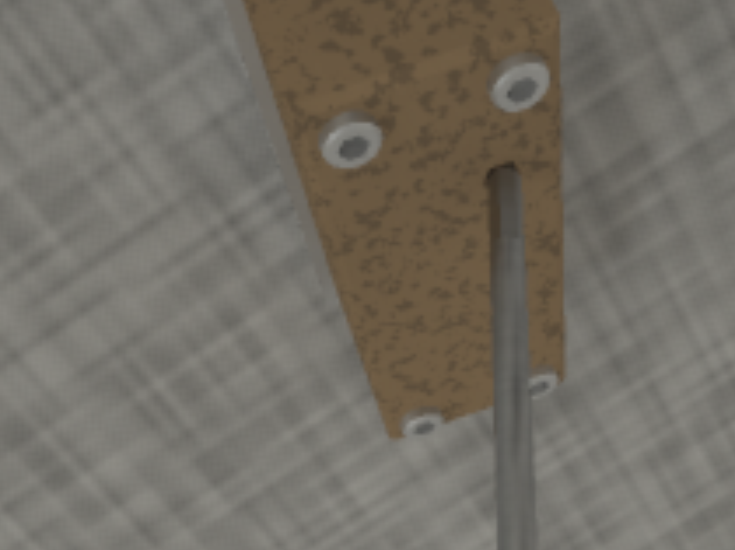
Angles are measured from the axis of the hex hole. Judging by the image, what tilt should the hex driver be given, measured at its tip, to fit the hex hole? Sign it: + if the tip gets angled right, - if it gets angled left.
-17.6°

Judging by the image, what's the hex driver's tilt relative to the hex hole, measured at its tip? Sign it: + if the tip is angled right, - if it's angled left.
17.6°

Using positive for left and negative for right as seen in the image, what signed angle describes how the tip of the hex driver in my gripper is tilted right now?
-17.6°

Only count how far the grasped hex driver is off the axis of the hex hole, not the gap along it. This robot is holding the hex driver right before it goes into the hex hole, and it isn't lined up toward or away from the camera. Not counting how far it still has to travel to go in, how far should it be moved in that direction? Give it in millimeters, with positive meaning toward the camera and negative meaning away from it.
-2.0 mm
